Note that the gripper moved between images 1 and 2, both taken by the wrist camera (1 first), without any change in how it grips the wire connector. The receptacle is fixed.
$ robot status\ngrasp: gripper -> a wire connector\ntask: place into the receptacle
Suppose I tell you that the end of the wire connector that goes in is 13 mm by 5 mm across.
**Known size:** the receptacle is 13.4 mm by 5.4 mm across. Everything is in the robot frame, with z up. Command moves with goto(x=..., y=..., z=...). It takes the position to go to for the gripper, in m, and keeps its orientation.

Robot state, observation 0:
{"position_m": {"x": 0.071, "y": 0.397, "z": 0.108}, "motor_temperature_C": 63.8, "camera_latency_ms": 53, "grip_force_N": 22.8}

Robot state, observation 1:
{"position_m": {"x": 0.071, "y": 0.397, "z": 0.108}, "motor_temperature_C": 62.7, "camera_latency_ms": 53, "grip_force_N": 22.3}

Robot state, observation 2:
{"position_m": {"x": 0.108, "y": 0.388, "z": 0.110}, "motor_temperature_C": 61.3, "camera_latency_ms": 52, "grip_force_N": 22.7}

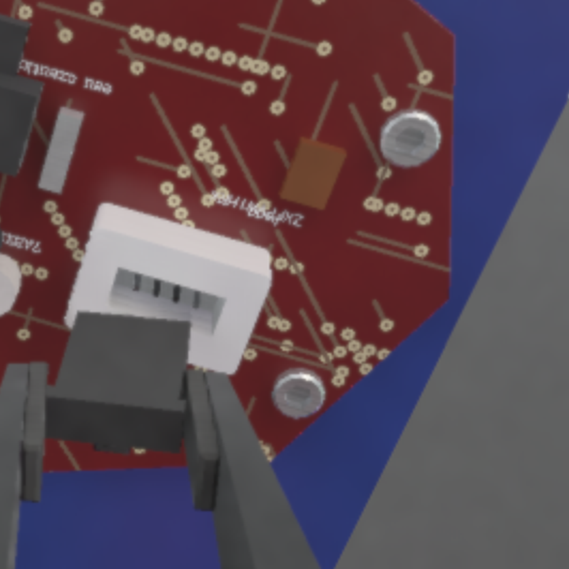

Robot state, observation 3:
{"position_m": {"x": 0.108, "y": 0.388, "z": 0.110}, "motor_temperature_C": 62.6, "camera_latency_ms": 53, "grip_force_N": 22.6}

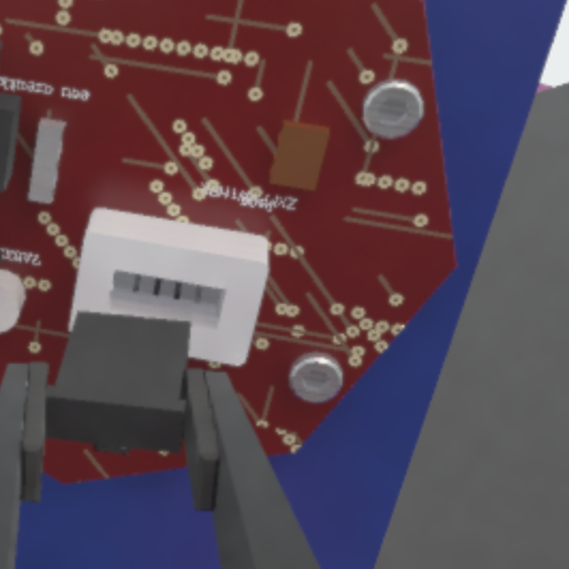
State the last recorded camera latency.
53 ms
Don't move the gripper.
goto(x=0.108, y=0.388, z=0.110)
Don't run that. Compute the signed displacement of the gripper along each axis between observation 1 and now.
{"x": 0.037, "y": -0.009, "z": 0.002}
